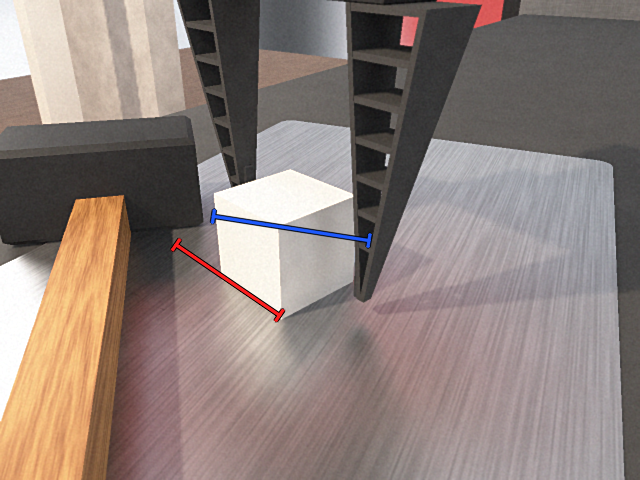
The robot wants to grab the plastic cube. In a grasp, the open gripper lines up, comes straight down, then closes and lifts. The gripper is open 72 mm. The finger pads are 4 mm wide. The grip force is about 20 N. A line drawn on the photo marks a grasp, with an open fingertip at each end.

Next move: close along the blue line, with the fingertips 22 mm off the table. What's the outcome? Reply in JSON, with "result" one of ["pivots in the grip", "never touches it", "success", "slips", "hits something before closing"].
{"result": "success"}
